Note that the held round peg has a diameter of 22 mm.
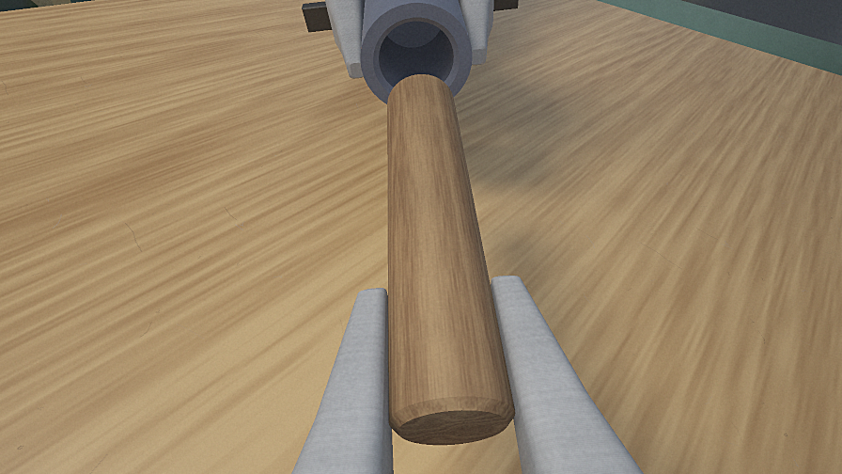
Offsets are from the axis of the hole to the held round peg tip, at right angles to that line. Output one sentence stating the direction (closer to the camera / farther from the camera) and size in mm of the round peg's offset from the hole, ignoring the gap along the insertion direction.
The round peg is 2.3 mm farther from the camera.
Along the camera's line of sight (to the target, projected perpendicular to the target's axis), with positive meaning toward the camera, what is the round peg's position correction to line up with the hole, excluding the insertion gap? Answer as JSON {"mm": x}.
{"mm": 2.3}
